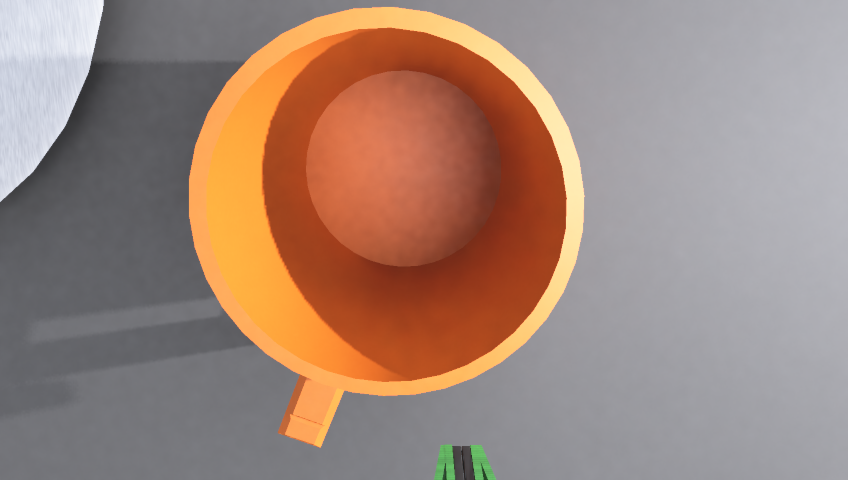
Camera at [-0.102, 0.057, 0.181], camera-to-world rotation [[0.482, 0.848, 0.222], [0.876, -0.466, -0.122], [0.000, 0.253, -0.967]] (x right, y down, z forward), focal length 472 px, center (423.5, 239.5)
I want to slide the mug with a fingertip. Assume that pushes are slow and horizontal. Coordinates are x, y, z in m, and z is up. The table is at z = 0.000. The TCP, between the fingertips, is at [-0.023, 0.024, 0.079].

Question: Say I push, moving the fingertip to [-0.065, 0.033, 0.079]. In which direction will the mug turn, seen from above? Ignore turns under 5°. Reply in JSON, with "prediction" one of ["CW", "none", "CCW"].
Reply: {"prediction": "none"}
